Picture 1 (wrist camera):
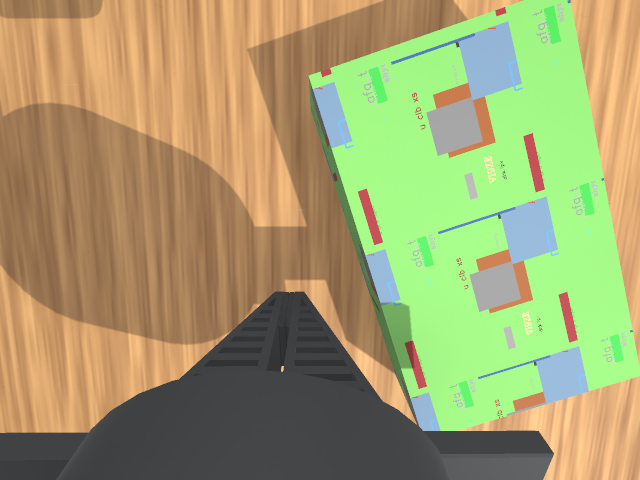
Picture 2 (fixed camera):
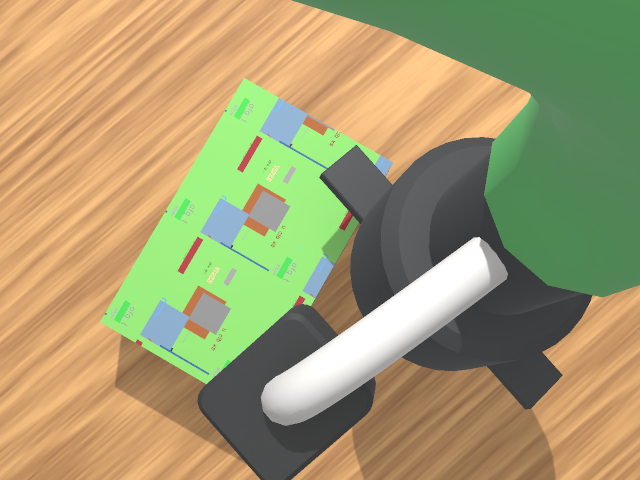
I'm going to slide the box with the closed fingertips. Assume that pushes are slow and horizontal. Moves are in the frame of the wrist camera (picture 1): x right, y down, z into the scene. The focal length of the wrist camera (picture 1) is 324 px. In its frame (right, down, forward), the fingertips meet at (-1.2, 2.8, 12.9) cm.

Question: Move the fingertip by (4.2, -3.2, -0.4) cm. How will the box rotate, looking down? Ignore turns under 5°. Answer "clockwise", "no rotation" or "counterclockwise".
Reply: clockwise
